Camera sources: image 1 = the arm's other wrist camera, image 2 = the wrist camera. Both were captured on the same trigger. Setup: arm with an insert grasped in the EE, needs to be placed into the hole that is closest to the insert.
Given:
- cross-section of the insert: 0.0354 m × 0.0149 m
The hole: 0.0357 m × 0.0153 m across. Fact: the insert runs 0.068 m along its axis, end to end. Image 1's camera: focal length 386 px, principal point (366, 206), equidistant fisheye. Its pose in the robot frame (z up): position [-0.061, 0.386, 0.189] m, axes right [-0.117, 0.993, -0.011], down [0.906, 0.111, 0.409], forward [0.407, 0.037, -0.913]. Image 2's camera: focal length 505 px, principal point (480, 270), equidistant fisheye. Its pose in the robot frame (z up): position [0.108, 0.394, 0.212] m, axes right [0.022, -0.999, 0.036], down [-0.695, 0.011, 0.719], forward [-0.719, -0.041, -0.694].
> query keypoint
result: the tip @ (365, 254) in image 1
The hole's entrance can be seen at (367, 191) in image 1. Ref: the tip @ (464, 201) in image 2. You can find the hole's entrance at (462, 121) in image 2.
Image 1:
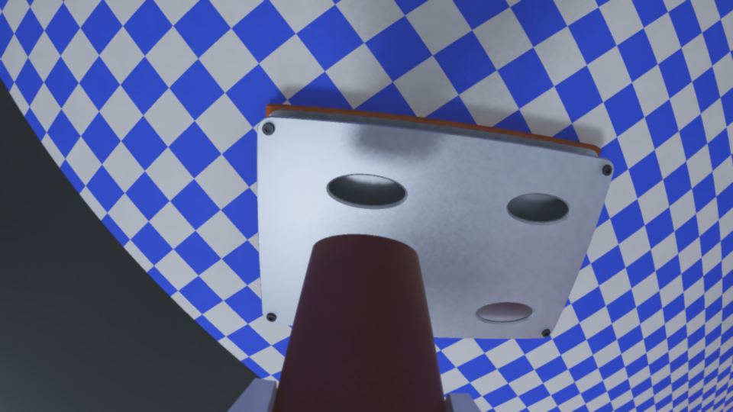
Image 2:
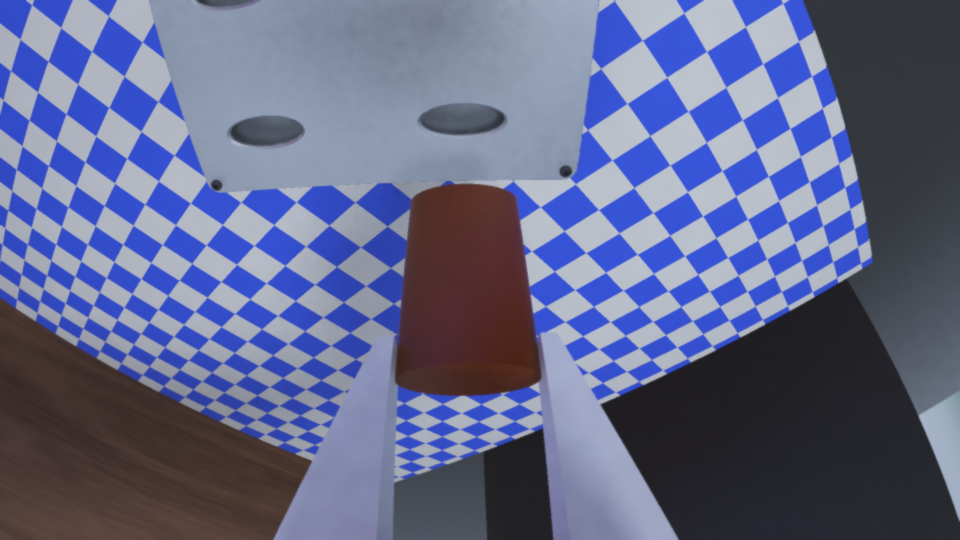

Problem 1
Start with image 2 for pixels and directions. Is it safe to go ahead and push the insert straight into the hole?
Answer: Yes. It's lined up and straight, so guide it straight in.
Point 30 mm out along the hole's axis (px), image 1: (366, 221)
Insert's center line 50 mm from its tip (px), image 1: (362, 369)
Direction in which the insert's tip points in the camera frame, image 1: [0.01, -0.41, 0.91]
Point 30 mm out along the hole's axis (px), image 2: (463, 160)
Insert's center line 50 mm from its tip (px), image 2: (466, 321)
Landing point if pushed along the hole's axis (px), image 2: (462, 121)
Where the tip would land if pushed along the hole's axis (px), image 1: (367, 191)
